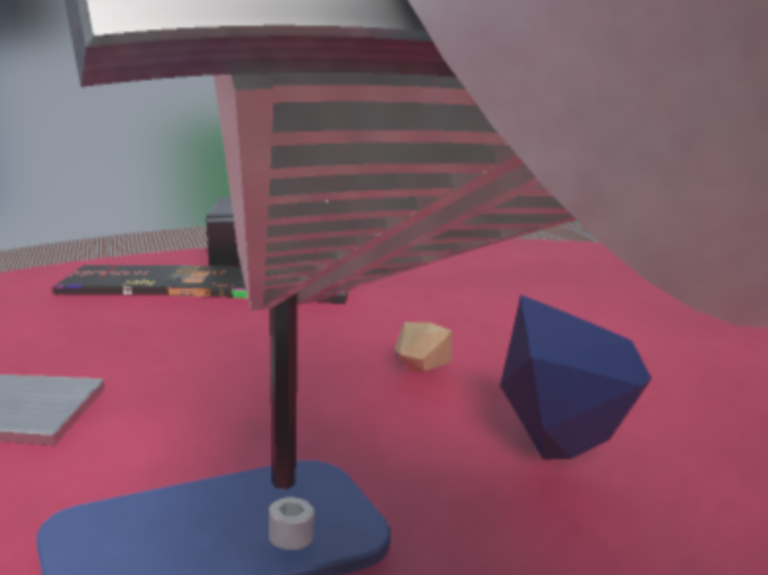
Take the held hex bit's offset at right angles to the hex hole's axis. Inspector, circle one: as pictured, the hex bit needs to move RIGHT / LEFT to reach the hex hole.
Right

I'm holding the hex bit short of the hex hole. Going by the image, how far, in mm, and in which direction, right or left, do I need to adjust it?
2.0 mm, right
